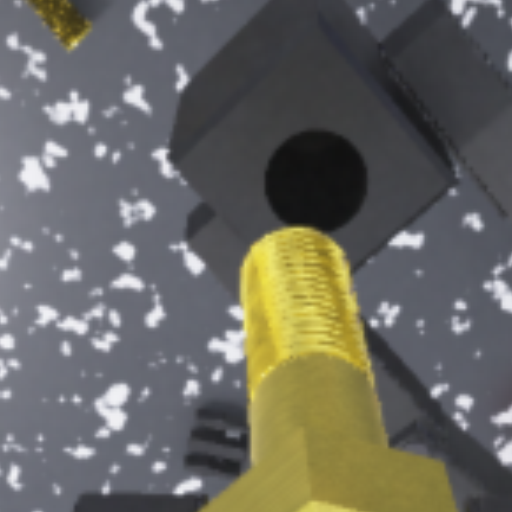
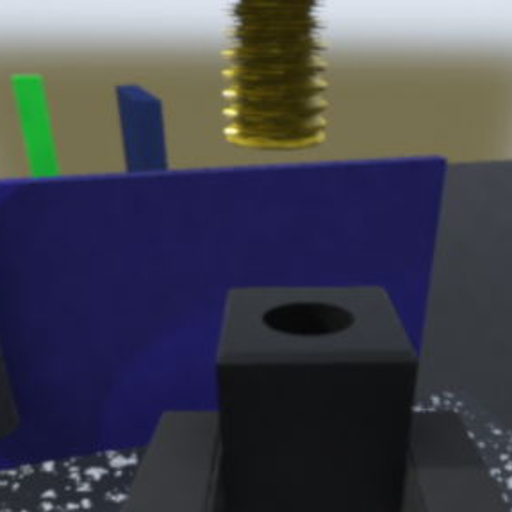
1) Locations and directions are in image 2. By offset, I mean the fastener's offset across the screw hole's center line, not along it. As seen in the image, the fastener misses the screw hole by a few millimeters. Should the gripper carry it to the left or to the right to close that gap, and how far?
To the right, 4 mm
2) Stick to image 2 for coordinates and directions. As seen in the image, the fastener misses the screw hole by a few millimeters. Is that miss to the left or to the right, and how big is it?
To the left, 4 mm
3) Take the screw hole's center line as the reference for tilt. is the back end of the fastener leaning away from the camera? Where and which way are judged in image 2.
no
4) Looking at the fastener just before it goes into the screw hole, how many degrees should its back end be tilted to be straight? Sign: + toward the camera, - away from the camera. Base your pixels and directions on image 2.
-3°
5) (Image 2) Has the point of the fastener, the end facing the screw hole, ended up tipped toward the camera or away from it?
Away from it
